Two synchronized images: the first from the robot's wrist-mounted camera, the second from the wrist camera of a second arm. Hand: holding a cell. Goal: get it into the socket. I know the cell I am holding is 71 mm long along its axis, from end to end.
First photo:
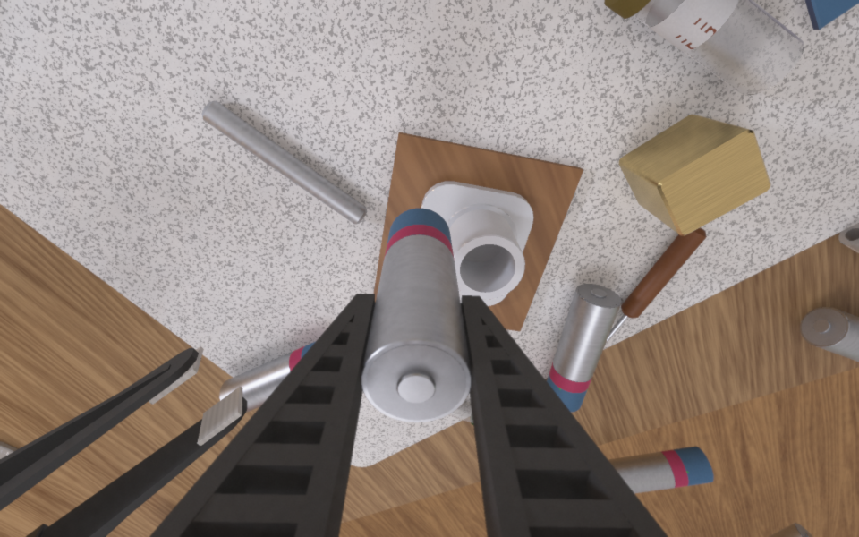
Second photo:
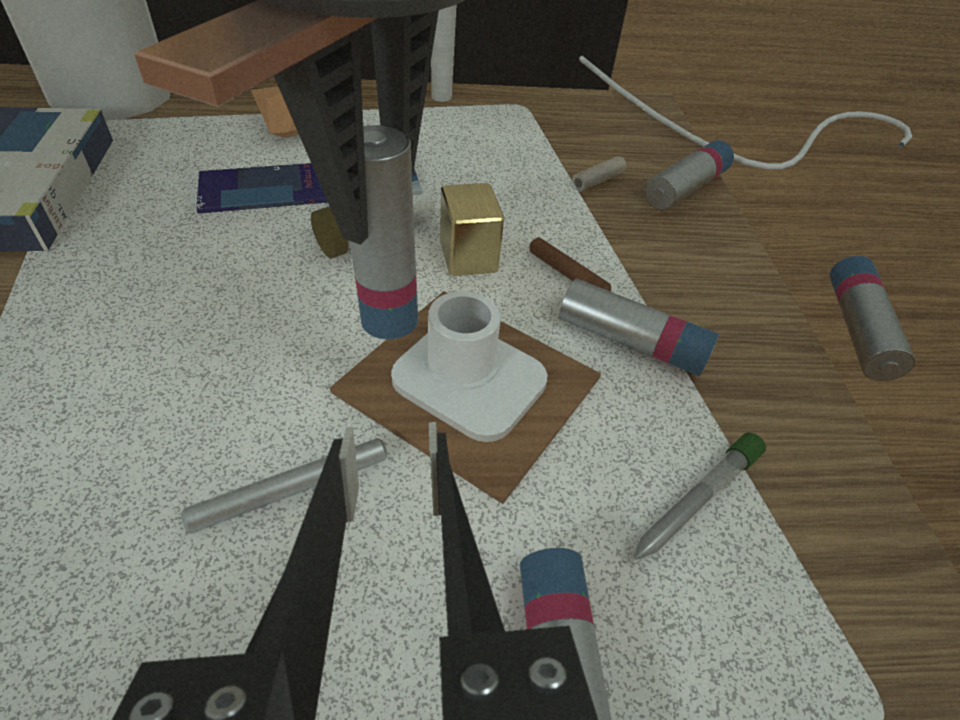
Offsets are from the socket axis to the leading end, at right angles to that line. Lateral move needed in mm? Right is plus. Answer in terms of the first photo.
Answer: 22.6 mm

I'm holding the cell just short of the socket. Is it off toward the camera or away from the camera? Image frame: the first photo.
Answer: It's off toward the camera.

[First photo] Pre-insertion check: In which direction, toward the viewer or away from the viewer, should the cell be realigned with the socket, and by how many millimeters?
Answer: Away from the viewer, 23.1 mm

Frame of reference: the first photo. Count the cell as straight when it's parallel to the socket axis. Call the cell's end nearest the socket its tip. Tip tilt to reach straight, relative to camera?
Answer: 1.7° toward the camera.

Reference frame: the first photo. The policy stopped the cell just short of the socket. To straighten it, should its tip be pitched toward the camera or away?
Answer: Its tip should be pitched toward the camera.

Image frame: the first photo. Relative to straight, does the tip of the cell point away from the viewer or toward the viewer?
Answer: away
